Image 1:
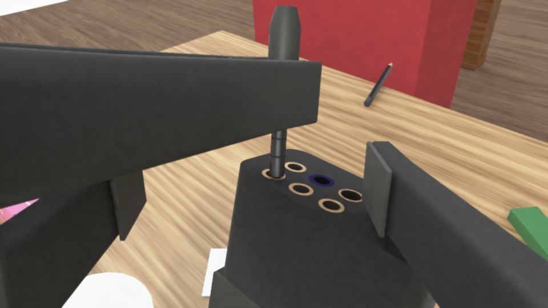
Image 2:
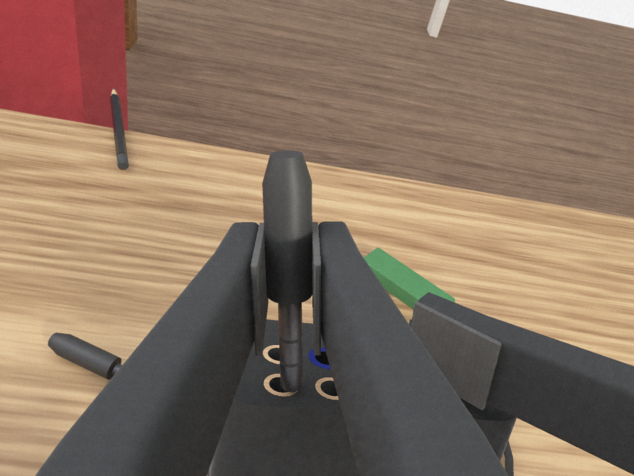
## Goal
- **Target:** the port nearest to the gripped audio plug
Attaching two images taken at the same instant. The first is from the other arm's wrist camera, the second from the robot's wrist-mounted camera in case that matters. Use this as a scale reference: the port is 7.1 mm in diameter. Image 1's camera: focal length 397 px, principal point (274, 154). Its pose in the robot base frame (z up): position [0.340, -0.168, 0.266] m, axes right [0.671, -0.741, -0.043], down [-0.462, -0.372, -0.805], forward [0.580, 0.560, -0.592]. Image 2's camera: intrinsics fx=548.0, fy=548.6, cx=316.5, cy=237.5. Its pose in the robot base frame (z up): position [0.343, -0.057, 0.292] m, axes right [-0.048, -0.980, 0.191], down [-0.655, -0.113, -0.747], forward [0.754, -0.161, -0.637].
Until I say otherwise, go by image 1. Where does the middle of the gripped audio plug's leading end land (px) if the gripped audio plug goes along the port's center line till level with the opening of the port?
(276, 177)

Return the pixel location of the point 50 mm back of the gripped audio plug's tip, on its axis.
(283, 53)

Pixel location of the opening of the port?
(273, 174)

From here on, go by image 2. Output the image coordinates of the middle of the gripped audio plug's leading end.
(291, 387)

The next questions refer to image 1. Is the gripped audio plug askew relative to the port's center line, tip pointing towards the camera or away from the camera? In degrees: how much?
Towards, 6°

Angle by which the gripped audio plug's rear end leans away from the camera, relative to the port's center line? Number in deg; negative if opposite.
6

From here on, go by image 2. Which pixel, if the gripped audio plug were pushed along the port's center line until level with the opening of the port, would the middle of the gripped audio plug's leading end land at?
(291, 388)

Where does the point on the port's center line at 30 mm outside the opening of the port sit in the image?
(297, 292)

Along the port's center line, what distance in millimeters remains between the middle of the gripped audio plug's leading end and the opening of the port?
0.5 mm

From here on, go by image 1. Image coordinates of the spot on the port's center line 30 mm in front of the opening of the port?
(286, 107)

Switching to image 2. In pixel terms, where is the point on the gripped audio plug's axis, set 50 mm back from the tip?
(288, 221)

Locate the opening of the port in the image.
(281, 384)

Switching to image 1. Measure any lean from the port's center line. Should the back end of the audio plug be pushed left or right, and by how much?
Right, 7°

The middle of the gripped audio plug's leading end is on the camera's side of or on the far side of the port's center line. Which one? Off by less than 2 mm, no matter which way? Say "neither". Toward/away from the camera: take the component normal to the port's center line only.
Camera's side

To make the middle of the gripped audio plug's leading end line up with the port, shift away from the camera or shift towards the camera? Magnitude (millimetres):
Away, 2.9 mm

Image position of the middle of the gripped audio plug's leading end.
(276, 176)
